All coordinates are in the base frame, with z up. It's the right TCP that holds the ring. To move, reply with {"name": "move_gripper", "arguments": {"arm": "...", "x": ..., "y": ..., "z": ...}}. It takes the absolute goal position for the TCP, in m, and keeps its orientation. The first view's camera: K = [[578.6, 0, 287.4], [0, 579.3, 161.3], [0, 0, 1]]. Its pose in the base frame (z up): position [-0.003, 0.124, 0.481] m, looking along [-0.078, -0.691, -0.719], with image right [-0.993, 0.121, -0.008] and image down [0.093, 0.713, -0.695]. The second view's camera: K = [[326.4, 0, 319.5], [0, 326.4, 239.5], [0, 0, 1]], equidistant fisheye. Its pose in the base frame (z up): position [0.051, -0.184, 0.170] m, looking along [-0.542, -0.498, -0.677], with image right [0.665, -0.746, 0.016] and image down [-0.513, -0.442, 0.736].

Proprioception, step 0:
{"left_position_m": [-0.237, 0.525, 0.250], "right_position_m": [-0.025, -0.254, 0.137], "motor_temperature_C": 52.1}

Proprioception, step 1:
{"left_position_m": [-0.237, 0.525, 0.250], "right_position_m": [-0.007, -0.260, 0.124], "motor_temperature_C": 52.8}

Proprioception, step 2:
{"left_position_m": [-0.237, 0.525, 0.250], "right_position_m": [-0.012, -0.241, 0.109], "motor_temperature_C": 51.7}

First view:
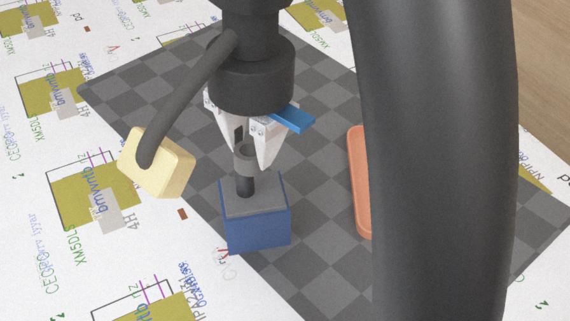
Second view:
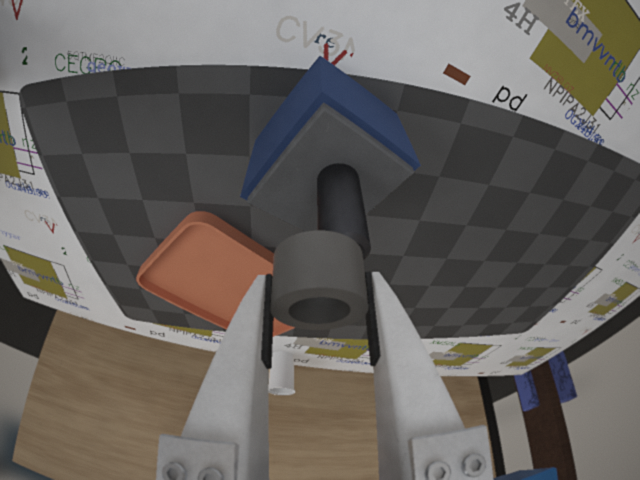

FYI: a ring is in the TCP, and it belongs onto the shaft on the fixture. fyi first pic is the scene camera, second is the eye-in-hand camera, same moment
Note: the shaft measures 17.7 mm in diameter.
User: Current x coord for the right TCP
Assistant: -0.012 m
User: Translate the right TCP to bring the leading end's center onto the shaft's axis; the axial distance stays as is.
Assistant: {"name": "move_gripper", "arguments": {"arm": "right", "x": -0.006, "y": -0.248, "z": 0.109}}
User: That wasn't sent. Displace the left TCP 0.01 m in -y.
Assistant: {"name": "move_gripper", "arguments": {"arm": "left", "x": -0.237, "y": 0.515, "z": 0.250}}
